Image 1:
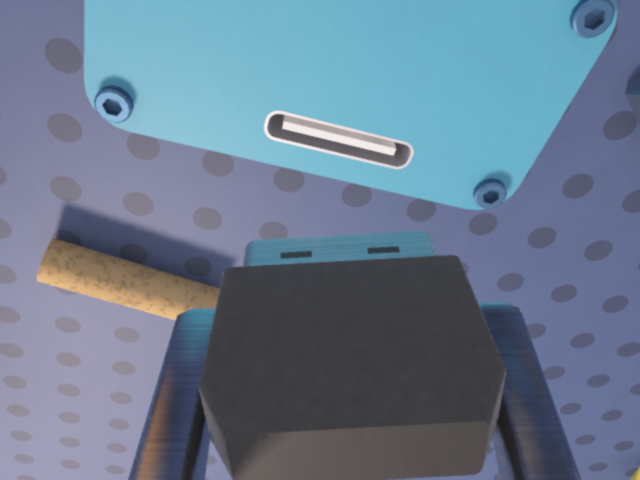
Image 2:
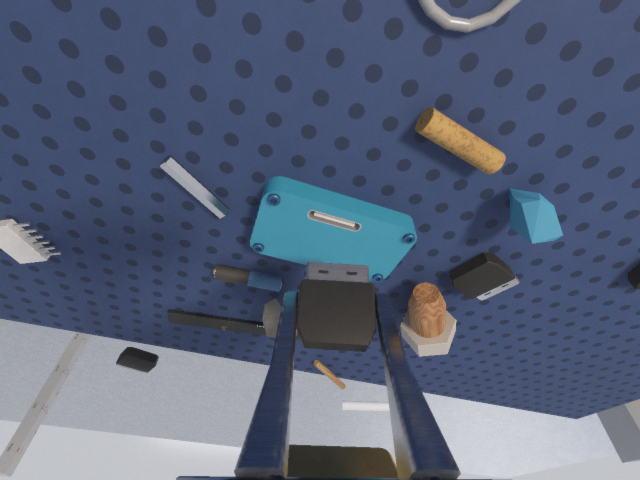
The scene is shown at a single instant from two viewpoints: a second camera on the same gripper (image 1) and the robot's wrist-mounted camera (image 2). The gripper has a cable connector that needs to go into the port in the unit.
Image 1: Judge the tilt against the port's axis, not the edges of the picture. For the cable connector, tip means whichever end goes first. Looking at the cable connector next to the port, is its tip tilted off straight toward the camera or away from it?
Its tip is tilted off away from the camera.
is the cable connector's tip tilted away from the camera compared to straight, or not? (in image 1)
yes
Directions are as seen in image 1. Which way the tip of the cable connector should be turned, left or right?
It should be turned to the right.
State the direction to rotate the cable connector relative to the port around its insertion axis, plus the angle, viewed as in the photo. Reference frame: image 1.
clockwise, 18°
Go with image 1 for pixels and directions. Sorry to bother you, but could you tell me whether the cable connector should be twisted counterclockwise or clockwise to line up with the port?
Clockwise
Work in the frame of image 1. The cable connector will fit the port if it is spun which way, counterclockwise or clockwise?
clockwise
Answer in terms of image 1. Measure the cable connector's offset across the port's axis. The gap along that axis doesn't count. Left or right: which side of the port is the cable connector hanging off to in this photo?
left
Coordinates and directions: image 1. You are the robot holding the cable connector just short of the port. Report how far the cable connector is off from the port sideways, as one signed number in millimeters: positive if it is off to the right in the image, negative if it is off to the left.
-1.2 mm
